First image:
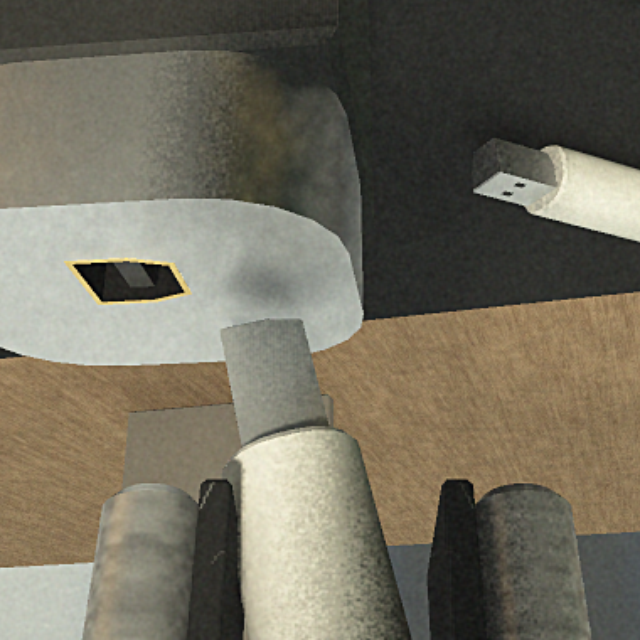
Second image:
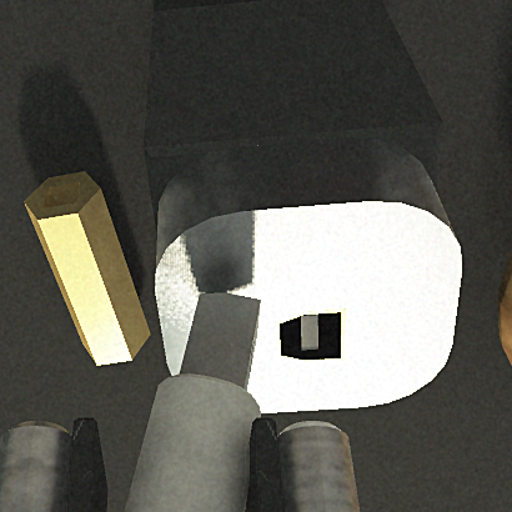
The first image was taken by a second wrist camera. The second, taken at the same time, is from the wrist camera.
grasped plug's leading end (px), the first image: (263, 343)
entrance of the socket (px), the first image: (132, 281)
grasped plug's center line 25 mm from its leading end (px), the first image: (325, 623)
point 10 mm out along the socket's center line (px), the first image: (121, 396)
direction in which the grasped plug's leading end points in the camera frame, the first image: [-0.23, -0.71, 0.67]
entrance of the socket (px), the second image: (310, 337)
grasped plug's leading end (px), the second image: (229, 311)
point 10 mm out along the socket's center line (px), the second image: (321, 400)
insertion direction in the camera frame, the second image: [0.01, -0.57, 0.82]
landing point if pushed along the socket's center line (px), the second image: (228, 294)
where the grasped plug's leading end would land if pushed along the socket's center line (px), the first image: (264, 312)
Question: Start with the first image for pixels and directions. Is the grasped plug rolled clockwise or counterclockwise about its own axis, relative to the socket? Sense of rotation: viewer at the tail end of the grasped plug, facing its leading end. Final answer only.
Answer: clockwise
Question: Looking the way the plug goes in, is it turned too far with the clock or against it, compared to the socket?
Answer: With it
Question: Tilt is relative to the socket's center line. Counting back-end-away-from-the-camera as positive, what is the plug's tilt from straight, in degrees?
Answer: -14 degrees
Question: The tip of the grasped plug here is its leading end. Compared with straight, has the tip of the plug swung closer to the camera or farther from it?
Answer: farther
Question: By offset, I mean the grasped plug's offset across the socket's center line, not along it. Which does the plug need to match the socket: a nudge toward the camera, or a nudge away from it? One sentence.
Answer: It needs a nudge toward the camera.
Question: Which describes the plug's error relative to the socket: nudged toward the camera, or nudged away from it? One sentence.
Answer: It's nudged away from the camera.
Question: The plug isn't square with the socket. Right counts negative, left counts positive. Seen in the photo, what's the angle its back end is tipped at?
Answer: -11°
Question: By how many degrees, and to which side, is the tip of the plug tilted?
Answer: 11° to the left
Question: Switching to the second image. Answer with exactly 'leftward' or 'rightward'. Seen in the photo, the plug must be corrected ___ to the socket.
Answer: rightward
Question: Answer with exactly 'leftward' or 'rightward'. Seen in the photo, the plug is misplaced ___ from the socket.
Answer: leftward
